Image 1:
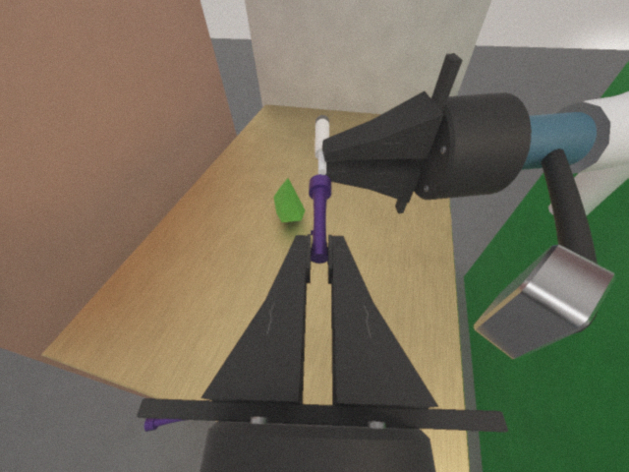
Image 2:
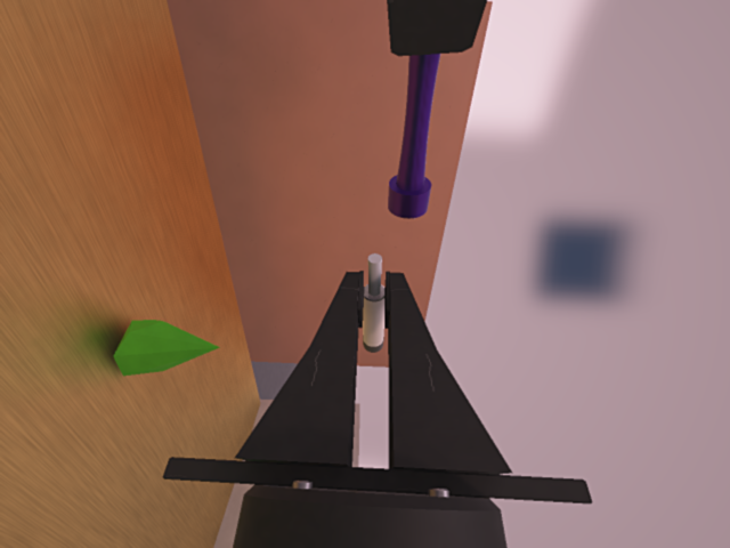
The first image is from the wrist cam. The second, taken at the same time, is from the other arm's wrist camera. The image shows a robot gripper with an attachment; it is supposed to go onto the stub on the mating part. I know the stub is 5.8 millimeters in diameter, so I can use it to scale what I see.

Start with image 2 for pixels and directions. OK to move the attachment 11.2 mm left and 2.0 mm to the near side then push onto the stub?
Yes. It's already straight, so go ahead.
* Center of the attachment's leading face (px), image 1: (320, 182)
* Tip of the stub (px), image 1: (322, 172)
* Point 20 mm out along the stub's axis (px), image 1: (322, 191)
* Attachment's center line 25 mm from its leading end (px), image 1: (319, 211)
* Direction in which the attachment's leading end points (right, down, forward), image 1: [0.03, -0.80, 0.60]
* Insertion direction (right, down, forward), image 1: [0.03, -0.80, 0.60]
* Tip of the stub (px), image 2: (375, 258)
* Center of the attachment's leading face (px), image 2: (407, 207)
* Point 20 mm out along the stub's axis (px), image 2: (375, 219)
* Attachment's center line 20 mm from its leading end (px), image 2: (413, 153)
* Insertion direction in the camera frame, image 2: [0.02, 0.67, 0.74]
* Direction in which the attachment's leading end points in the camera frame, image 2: [0.02, 0.67, 0.74]
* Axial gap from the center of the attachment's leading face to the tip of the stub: 24.7 mm
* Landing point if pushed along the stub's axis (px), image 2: (401, 256)
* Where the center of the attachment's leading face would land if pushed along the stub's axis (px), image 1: (320, 159)
